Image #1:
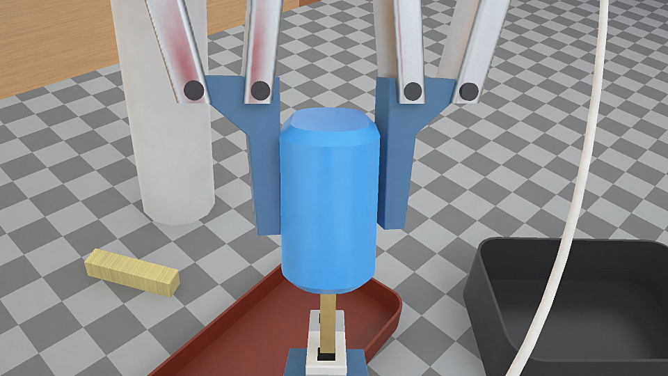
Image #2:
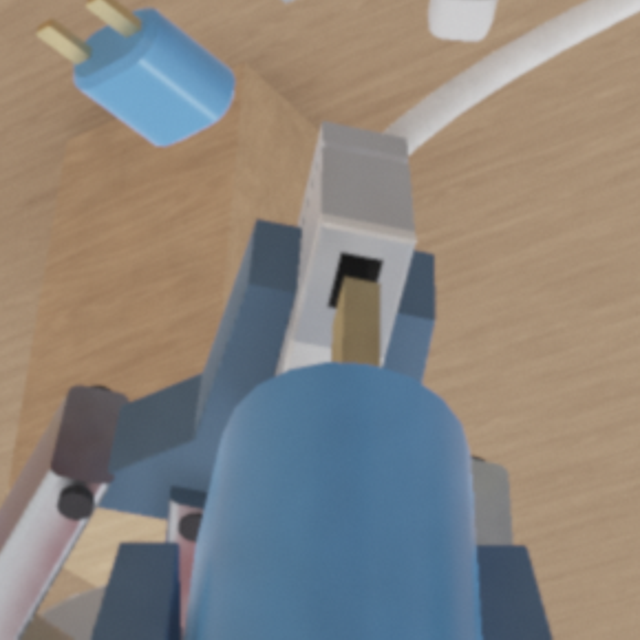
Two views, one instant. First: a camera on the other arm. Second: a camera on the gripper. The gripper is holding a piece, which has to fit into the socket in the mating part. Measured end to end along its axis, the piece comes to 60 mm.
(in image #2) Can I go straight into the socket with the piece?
Not yet. Tilt the piece's tail end 5 deg nearer to the camera, pivoting on its tip. Then guide it straight in.
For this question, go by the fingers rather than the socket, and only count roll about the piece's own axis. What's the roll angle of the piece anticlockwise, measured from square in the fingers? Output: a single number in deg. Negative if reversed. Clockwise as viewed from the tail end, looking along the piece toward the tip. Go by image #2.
-12
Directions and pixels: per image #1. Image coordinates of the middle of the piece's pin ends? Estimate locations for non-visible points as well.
(327, 325)
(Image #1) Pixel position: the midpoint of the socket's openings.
(326, 334)
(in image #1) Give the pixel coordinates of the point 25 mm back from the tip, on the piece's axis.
(328, 245)
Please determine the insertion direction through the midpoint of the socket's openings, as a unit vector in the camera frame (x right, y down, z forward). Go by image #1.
[-0.02, 0.98, 0.22]
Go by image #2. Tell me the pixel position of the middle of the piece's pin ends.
(335, 381)
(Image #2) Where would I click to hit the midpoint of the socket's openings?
(333, 367)
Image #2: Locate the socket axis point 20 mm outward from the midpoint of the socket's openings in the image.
(333, 472)
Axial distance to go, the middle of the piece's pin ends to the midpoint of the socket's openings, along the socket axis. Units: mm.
2.8 mm
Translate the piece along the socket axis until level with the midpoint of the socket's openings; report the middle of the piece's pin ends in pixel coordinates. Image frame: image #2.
(335, 367)
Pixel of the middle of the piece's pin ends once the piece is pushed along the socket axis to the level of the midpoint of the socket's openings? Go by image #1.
(327, 334)
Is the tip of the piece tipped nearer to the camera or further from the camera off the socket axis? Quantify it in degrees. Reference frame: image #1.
further, 5 deg
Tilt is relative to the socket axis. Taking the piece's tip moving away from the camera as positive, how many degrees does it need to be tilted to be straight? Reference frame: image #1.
-5°
